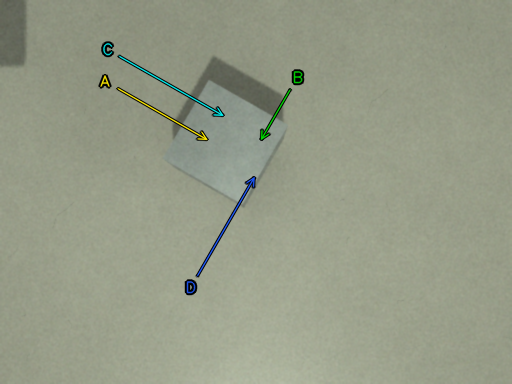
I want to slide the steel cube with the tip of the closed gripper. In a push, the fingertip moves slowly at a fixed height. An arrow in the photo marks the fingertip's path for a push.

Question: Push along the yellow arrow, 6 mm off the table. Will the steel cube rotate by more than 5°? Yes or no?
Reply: No

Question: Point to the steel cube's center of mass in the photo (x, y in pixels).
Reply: (227, 148)
